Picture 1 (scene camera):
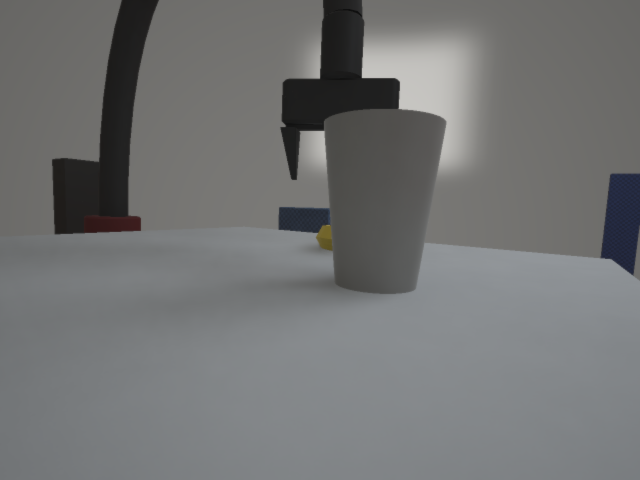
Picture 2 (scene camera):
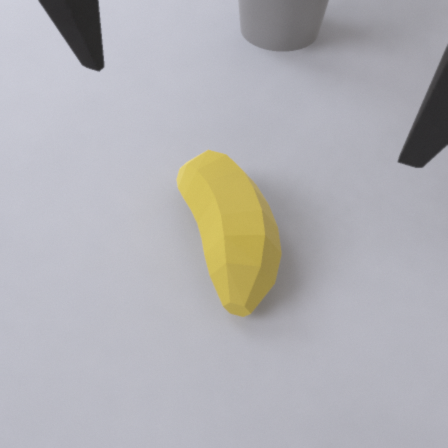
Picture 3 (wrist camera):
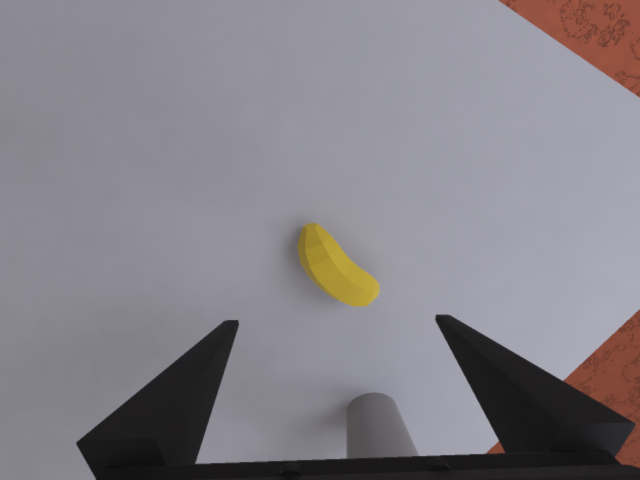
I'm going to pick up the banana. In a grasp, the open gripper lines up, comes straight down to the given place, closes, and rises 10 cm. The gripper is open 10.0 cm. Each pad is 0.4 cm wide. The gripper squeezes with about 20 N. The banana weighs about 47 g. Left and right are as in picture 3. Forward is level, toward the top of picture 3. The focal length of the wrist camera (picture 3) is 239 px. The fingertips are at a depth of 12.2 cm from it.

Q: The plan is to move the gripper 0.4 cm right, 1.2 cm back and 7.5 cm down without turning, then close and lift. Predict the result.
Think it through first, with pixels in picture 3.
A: Open fingertips: (272, 273) and (394, 270)
Their height above the table: 0.9 cm
Way in: clear.
The fingers overlap it by 2.1 cm from their tips.
Width at the pads: 4.8 cm
Once gripped, the pads press on it about 10° from head-on.
Weight: about 47 g
Center of mass: (337, 272), 0.4 cm horizontally from the middle of where it's gripped
The pads can hold that.
Answer: It's held firmly, and lifts cleanly.

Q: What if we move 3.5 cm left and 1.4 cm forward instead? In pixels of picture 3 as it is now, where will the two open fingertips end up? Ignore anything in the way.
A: (161, 300) and (368, 295)

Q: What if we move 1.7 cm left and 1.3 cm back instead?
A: (209, 342) and (400, 337)
